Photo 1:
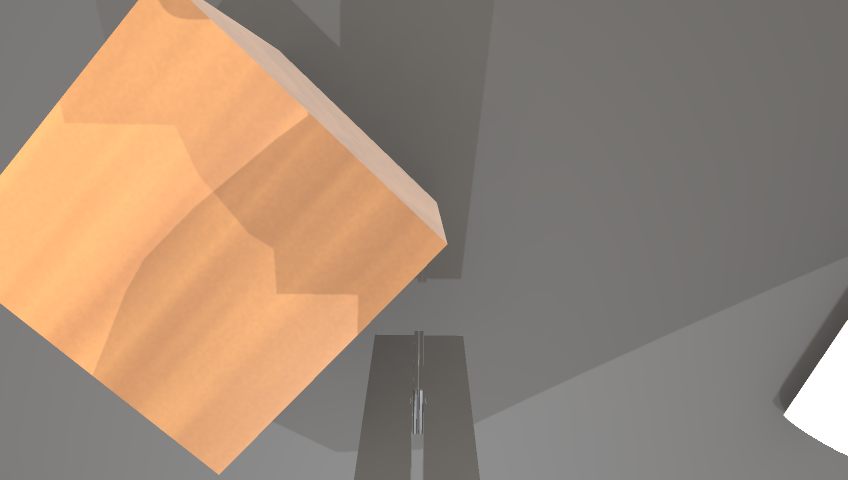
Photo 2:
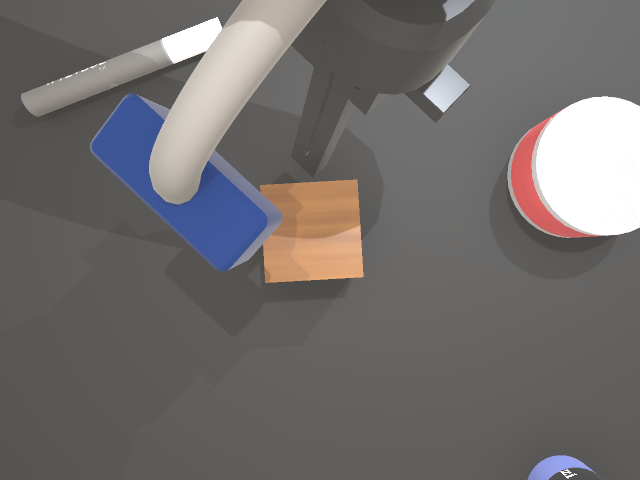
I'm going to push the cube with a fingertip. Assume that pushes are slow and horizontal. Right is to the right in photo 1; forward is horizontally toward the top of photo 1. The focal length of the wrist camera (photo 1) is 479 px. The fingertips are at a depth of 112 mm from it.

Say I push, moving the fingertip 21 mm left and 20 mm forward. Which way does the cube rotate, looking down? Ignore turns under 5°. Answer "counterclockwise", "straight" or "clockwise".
straight

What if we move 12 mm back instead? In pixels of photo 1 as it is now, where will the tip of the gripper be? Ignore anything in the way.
[418, 399]
